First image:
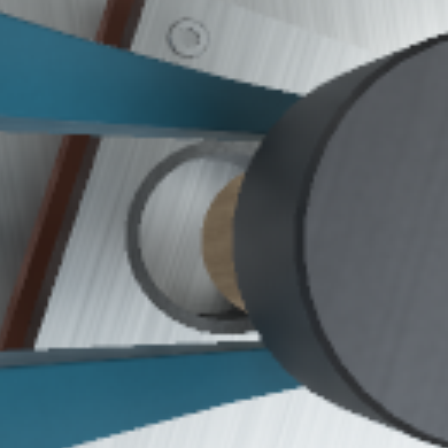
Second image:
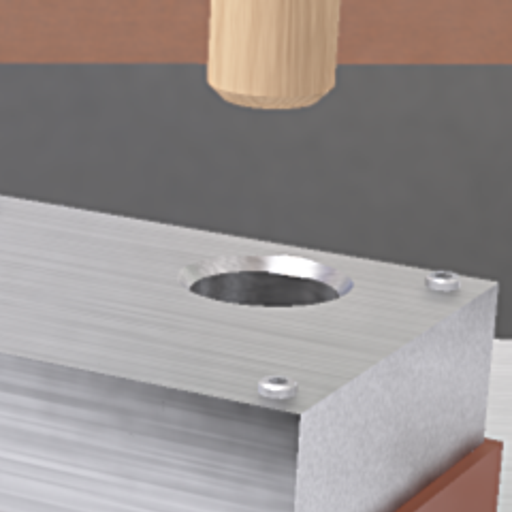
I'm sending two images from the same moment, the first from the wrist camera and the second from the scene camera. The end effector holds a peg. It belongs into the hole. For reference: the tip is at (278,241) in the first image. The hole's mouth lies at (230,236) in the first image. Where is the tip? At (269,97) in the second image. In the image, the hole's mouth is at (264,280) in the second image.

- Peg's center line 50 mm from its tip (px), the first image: (390,241)
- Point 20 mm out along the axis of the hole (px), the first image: (258,235)
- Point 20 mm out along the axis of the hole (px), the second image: (273,130)
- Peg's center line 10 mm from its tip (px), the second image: (274,19)
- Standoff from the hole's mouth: 24.6 mm
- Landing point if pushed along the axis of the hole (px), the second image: (258,282)
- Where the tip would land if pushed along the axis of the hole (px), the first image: (241,241)
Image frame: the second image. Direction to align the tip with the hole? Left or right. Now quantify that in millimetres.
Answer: Right, 0.7 mm
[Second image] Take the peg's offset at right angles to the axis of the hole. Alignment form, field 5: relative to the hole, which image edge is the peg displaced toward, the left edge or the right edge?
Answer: Left edge
